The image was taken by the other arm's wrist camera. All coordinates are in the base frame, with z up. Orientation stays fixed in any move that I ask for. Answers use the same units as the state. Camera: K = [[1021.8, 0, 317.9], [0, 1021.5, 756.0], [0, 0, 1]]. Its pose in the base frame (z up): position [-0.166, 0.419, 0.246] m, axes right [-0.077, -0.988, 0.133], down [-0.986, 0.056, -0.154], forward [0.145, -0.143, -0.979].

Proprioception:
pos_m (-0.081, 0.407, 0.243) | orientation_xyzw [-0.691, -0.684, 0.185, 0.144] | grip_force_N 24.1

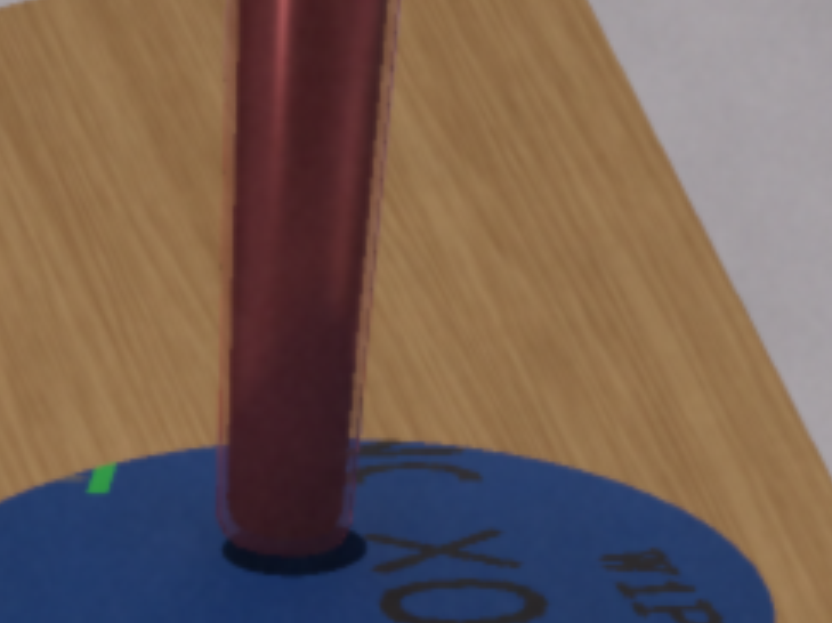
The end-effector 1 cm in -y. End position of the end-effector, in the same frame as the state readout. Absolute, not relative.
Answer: (-0.081, 0.397, 0.243)
